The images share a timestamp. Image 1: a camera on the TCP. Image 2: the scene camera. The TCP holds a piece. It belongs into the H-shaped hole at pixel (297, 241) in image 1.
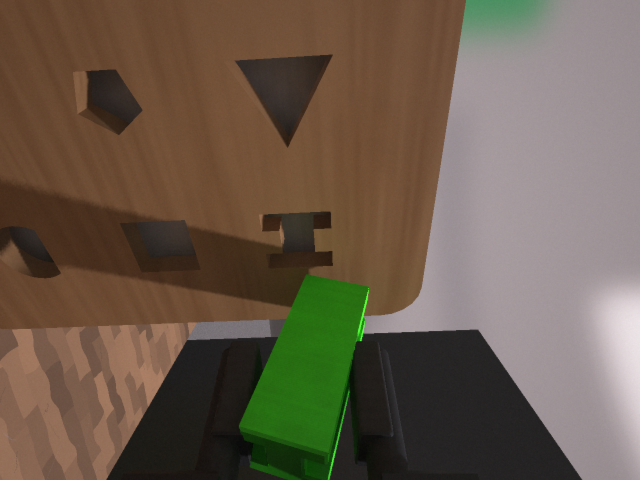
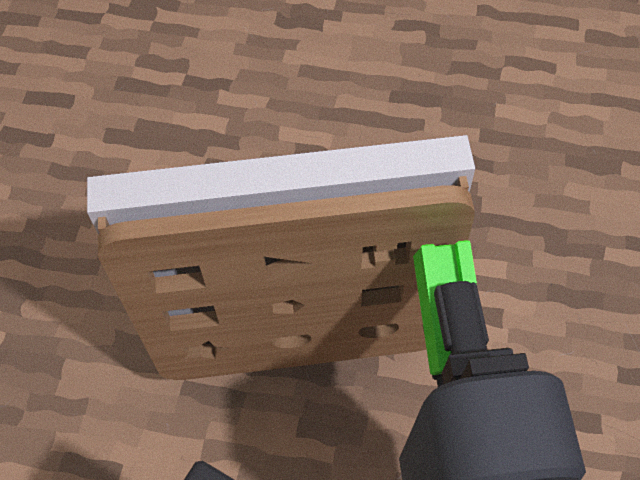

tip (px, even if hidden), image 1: [336, 301]
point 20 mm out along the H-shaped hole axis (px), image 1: [294, 288]
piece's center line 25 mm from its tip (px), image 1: [315, 366]
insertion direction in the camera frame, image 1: [0.00, -0.60, 0.80]
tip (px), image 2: [440, 247]
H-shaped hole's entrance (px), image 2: [386, 255]
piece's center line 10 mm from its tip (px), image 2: [444, 271]
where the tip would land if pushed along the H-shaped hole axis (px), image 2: [438, 237]
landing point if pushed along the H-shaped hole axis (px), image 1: [335, 290]
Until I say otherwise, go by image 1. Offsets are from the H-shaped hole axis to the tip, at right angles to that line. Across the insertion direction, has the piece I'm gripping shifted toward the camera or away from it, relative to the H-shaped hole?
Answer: It has shifted away from the camera.
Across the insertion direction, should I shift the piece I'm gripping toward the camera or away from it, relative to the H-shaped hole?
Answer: I should shift it toward the camera.
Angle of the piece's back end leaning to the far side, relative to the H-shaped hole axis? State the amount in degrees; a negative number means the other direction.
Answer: +1
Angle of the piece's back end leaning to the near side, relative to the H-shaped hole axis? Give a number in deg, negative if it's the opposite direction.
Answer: -1
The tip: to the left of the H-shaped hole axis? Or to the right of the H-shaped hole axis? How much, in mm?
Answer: 12.0 mm right
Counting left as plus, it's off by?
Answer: -12.0 mm
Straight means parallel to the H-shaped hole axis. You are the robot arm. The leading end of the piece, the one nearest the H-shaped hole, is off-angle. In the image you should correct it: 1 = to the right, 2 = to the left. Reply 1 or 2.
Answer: 2
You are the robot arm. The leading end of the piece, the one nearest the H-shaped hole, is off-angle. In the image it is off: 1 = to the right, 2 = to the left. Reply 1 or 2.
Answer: 1
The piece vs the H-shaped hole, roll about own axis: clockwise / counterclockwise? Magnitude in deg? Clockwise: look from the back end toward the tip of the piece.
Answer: 3 degrees clockwise
